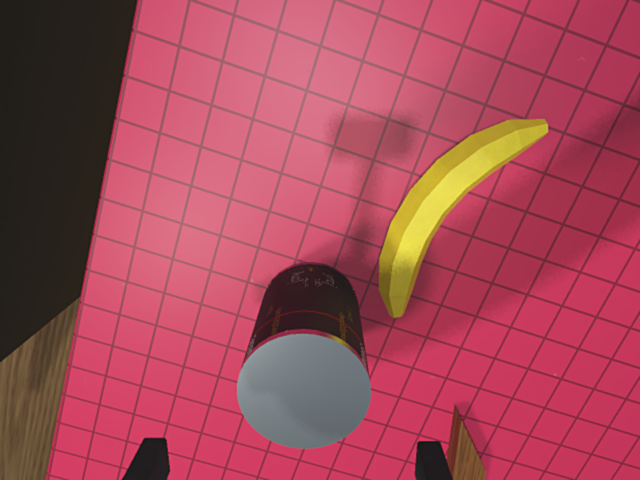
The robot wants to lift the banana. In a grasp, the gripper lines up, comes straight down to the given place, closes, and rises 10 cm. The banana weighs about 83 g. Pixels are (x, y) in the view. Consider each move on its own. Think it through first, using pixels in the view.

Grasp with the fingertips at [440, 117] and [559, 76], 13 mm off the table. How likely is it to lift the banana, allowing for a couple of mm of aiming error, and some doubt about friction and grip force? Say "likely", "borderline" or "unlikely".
Way in: clear.
Between the pads: nothing. They close 12 mm to the side of it.
Answer: unlikely

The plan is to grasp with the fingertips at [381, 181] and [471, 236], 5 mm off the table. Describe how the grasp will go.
Way in: clear.
The fingers overlap it by 22 mm from their tips.
Width at the pads: 31 mm
Once gripped, the pads press on it head-on.
Weight: about 83 g
Center of mass: [438, 208], 7 mm horizontally from the middle of where it's gripped
The pads can hold that.
Answer: It's held firmly, and lifts cleanly.

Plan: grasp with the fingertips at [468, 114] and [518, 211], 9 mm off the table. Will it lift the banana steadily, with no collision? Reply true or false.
Way in: clear.
The fingers overlap it by 17 mm from their tips.
Width at the pads: 30 mm
Once gripped, the pads press on it head-on.
Weight: about 83 g
Center of mass: [438, 208], 48 mm horizontally from the middle of where it's gripped
The pads can hold that.
Answer: true
